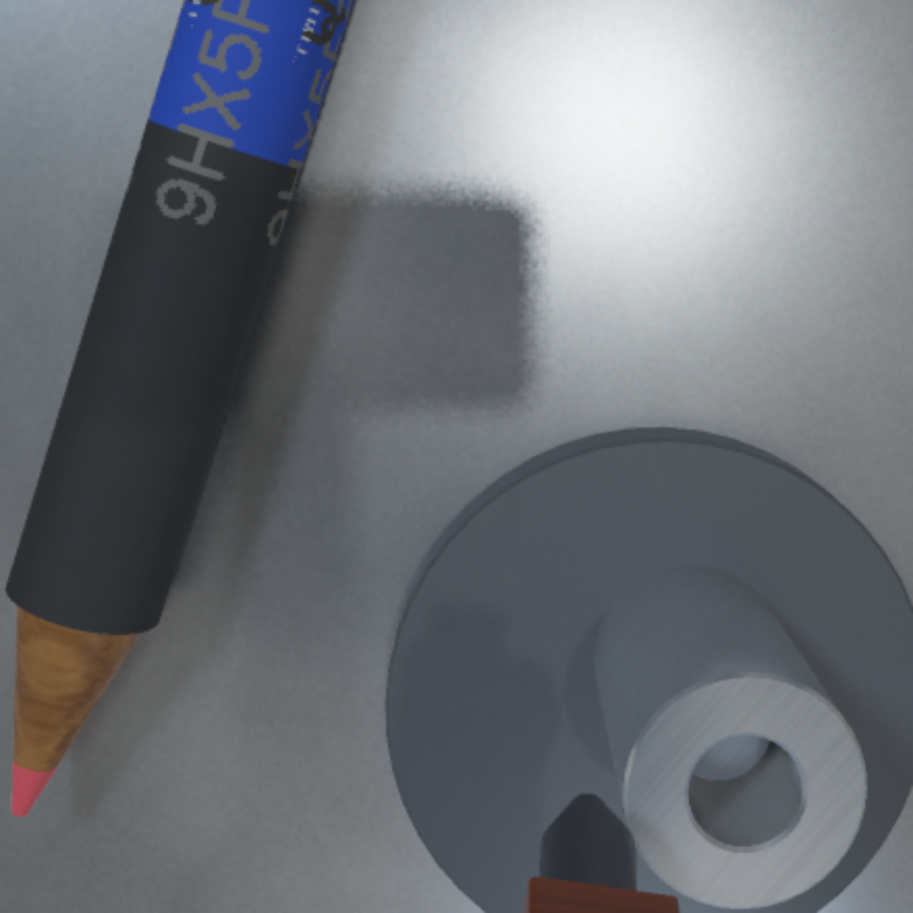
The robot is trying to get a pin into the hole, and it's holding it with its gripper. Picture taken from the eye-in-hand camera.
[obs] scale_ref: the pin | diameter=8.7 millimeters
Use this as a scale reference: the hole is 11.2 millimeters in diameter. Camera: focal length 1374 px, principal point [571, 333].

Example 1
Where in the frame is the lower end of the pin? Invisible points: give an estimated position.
[587, 806]

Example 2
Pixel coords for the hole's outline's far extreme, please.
[761, 846]

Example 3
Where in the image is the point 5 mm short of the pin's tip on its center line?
[587, 845]

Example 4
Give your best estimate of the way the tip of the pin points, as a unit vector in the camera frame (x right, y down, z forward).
[0.00, -0.41, 0.91]

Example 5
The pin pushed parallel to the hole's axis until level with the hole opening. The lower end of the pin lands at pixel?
[585, 797]

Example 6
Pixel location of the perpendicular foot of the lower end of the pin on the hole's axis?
[750, 802]

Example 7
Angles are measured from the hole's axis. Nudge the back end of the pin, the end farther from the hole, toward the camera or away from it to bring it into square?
Toward the camera

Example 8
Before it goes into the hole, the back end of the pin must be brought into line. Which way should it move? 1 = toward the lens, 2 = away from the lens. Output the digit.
1

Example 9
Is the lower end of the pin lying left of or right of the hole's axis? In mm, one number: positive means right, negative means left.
-15

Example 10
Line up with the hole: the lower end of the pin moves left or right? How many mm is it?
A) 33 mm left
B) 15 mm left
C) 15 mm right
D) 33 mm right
C

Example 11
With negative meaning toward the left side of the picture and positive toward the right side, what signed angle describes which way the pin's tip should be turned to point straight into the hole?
-8°

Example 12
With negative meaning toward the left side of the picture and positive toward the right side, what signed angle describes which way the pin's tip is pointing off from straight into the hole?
+8°

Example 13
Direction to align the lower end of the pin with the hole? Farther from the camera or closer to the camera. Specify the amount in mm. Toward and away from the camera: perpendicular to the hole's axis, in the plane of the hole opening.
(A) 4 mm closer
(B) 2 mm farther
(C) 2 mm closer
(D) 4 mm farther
D

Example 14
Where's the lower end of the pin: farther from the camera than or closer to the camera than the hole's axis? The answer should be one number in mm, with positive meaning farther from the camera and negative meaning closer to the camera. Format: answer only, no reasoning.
-4
